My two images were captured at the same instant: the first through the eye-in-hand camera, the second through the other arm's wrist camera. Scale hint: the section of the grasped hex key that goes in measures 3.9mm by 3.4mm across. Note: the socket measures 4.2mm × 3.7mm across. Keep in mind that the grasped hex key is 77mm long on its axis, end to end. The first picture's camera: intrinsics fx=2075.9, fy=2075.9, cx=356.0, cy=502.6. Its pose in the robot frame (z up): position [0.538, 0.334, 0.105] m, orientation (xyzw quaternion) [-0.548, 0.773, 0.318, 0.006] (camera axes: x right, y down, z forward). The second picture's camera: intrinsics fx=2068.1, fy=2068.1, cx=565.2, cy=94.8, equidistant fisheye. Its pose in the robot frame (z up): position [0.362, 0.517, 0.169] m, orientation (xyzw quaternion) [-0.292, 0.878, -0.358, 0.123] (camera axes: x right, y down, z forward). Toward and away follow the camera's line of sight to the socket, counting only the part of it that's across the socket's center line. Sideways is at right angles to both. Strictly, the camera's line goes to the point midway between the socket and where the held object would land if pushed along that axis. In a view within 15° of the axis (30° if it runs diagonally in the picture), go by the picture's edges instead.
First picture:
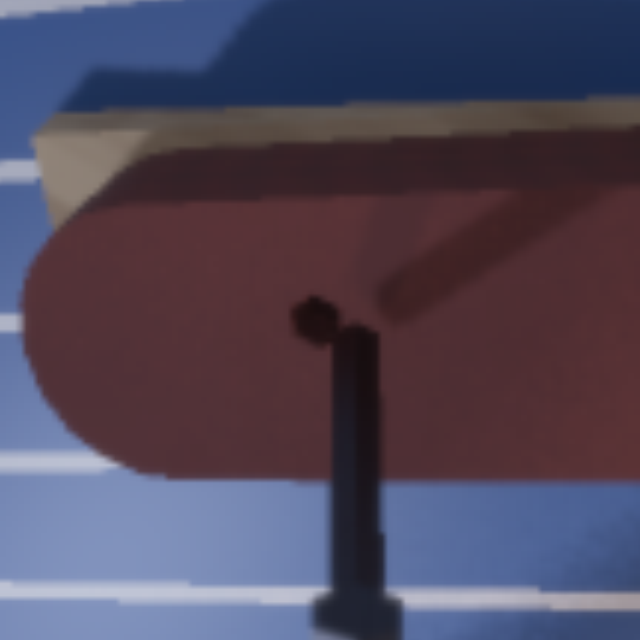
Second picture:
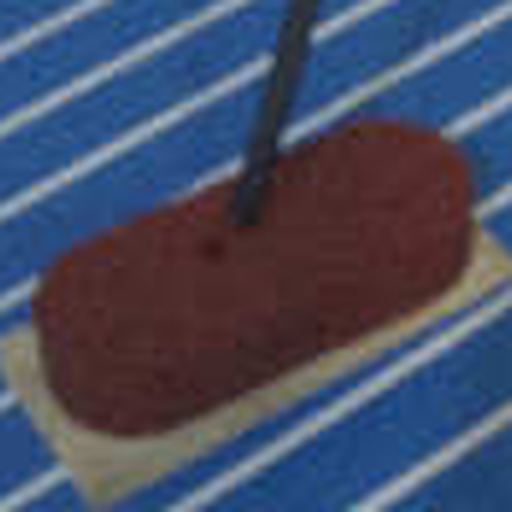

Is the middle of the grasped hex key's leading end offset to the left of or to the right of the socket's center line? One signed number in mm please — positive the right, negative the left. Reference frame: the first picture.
3.4
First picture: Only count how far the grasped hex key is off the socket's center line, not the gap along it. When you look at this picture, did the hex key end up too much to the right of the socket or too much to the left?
right
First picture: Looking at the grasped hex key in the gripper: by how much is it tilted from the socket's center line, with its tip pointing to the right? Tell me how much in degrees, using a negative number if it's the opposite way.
-13.8
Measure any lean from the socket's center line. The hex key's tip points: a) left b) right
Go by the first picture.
a
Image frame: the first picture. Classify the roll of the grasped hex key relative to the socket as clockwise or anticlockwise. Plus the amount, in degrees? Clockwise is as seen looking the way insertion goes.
Unclear from this view: somewhere between 17.0 deg clockwise and 14.0 deg anticlockwise. I'd look again from closer, or from another side.
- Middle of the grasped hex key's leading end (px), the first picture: (356, 343)
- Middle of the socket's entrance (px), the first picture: (317, 321)
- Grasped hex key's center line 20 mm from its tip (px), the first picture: (356, 478)
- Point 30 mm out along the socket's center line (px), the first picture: (180, 517)
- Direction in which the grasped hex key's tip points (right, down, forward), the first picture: [0.00, -0.51, 0.86]
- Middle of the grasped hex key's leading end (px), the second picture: (241, 222)
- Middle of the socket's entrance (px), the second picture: (213, 246)
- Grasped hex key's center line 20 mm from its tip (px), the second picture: (277, 97)
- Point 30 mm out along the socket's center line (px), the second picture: (199, 67)
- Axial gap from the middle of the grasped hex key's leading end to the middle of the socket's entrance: 2.7 mm
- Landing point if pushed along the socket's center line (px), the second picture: (242, 237)
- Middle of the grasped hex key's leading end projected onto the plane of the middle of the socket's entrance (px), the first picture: (366, 328)
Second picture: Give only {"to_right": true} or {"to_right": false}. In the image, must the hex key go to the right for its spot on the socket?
{"to_right": false}
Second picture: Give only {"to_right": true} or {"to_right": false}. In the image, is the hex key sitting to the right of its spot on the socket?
{"to_right": true}
